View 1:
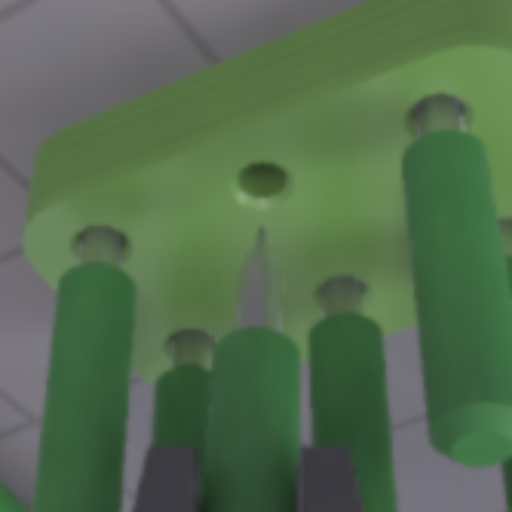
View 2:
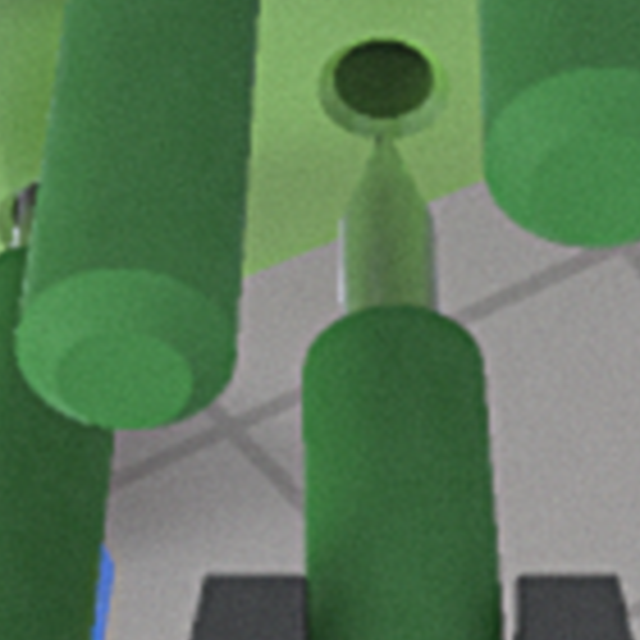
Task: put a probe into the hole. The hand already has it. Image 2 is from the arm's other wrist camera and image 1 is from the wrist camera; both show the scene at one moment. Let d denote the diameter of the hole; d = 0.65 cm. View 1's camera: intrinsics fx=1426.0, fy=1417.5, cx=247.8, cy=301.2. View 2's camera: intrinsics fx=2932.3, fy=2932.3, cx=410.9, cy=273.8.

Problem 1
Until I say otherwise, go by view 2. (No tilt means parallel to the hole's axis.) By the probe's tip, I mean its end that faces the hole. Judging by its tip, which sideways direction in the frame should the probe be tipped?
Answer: Right
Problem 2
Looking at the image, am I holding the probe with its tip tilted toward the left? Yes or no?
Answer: Yes
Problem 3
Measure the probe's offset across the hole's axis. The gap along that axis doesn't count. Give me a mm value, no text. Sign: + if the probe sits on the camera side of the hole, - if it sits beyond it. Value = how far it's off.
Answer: 1.2
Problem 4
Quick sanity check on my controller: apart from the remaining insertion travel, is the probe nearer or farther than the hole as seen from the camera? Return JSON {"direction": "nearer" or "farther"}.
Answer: {"direction": "nearer"}
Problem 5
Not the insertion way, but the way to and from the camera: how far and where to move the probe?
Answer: 1.2 mm farther from the camera
